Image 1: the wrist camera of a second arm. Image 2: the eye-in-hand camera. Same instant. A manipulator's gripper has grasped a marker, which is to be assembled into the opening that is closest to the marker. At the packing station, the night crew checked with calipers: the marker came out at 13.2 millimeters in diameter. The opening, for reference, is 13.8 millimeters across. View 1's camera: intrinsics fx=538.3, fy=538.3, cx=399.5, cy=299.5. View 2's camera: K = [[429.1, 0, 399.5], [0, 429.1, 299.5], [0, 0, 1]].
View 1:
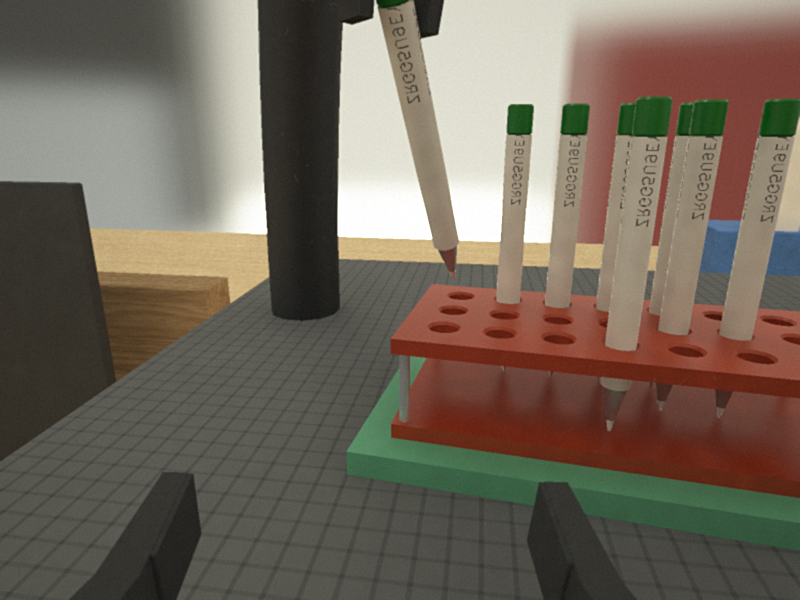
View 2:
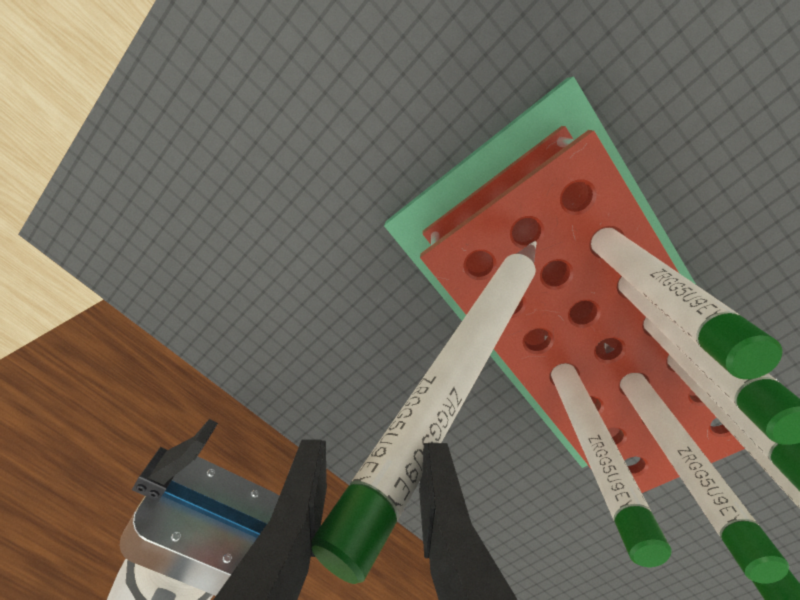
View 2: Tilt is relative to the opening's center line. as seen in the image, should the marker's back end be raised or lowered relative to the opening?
it should be raised.
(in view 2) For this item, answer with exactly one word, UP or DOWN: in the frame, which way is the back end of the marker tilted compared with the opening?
DOWN
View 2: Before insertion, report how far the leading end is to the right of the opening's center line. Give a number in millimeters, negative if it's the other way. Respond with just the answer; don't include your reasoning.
0.0
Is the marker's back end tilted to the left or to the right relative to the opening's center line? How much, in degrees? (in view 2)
Left, 25°
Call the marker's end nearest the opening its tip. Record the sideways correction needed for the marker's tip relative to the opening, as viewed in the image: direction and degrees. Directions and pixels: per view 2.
Left, 25°
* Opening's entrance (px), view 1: (453, 310)
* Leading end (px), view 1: (453, 278)
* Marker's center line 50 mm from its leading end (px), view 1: (436, 198)
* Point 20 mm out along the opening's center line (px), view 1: (454, 273)
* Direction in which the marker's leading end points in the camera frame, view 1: [0.23, 0.72, 0.66]
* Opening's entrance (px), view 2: (527, 232)
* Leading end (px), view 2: (534, 242)
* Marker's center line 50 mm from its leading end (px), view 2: (497, 302)
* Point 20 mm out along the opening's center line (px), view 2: (536, 244)
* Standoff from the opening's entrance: 17.5 mm
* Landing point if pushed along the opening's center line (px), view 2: (527, 232)
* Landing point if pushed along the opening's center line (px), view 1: (452, 309)
